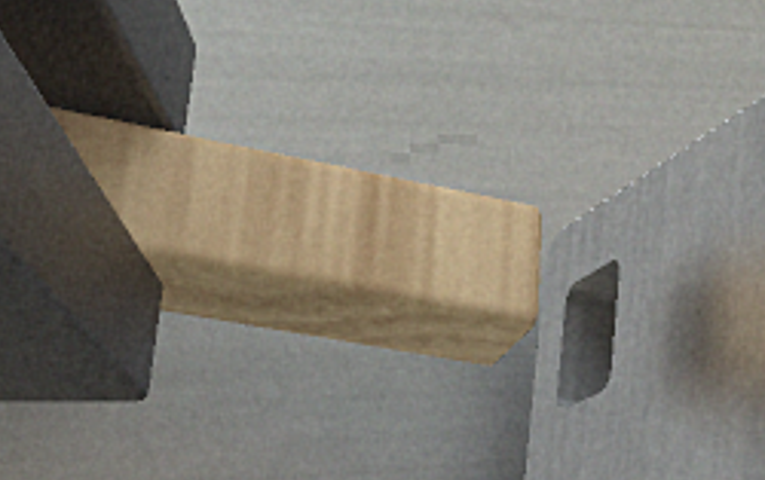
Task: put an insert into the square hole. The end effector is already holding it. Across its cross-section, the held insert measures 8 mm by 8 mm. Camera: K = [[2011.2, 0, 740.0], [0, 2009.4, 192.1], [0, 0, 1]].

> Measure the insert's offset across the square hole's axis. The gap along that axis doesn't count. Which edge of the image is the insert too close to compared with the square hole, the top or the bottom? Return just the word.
top

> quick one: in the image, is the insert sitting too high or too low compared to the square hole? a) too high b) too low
a

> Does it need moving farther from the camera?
Yes.

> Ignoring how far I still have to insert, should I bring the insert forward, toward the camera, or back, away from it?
I should bring it back.

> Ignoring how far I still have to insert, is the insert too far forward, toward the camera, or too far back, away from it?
It's too far forward.
